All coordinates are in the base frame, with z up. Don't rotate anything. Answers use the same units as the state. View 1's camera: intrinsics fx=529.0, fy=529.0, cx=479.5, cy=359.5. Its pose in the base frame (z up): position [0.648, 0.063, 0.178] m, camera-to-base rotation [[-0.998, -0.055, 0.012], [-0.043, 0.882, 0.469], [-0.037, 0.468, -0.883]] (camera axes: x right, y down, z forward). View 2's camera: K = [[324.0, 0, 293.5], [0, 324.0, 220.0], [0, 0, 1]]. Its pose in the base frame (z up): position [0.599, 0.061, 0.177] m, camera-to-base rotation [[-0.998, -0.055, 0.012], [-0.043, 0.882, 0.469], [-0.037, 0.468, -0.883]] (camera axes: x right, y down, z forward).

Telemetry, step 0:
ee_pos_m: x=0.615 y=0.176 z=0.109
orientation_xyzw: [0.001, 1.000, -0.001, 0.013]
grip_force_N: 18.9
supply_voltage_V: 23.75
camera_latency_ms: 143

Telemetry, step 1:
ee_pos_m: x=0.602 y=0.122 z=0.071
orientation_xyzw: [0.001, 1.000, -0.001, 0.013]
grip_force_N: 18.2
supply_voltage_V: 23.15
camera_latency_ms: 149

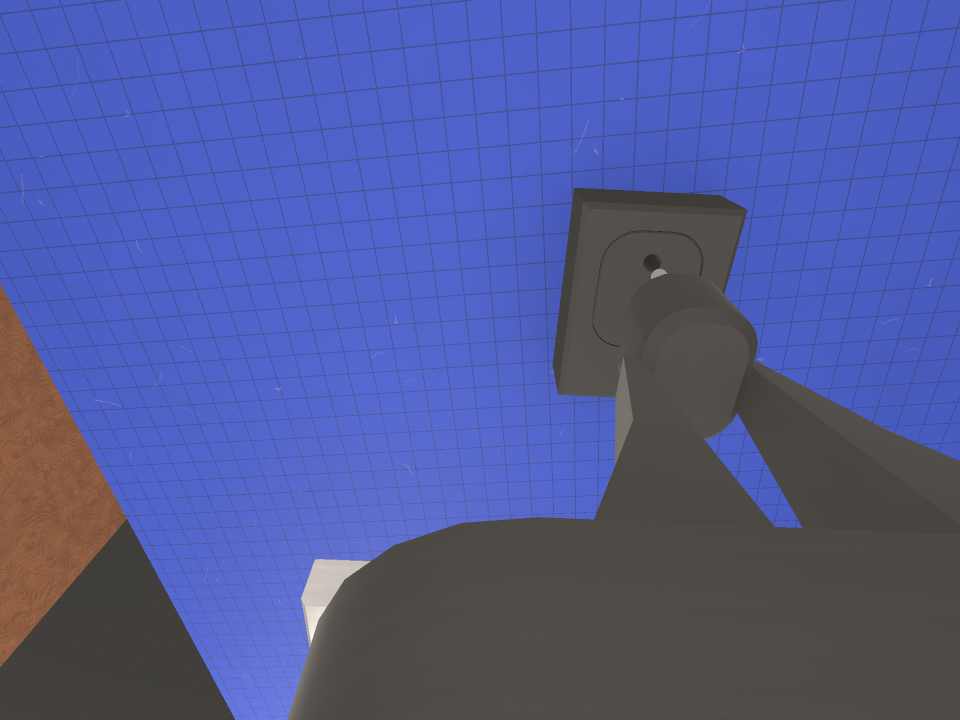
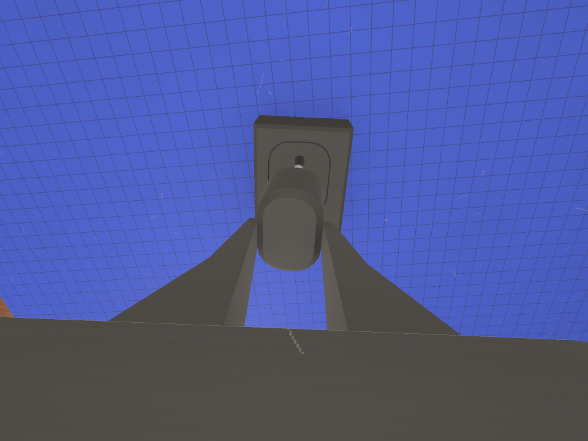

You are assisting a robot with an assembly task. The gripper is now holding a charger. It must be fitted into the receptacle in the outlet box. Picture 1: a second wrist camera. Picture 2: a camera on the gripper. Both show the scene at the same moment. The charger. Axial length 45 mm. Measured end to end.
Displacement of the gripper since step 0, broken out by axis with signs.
x=-0.013 y=-0.054 z=-0.038

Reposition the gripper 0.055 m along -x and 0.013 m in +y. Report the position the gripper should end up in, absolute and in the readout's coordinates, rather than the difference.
x=0.547 y=0.135 z=0.071

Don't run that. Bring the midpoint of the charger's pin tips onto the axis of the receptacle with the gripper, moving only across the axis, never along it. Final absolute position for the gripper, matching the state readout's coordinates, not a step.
x=0.602 y=0.121 z=0.071
